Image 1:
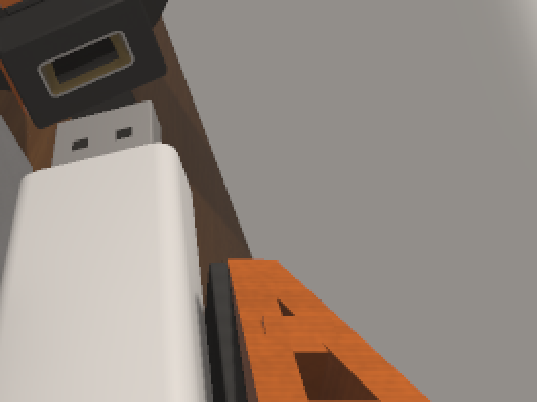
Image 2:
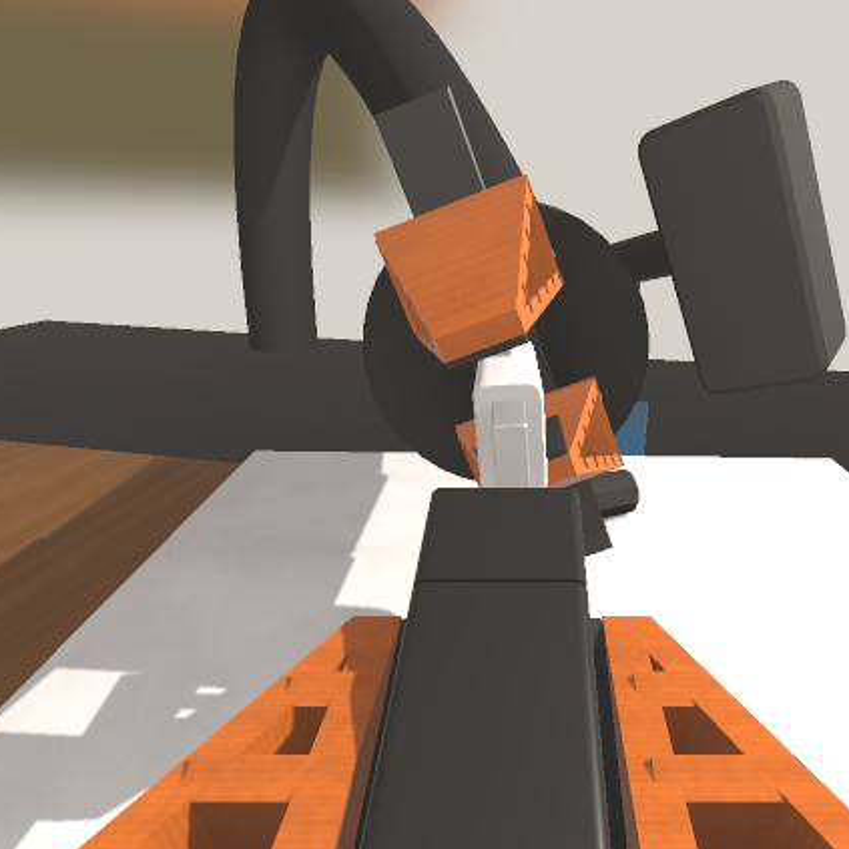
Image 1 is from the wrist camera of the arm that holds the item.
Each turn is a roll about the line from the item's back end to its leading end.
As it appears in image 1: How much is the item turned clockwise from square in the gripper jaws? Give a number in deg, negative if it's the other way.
-17

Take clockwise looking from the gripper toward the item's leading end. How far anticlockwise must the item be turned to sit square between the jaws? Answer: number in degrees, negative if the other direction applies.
-17

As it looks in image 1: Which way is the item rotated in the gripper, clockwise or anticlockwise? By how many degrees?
anticlockwise, 17 degrees

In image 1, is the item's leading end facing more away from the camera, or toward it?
away
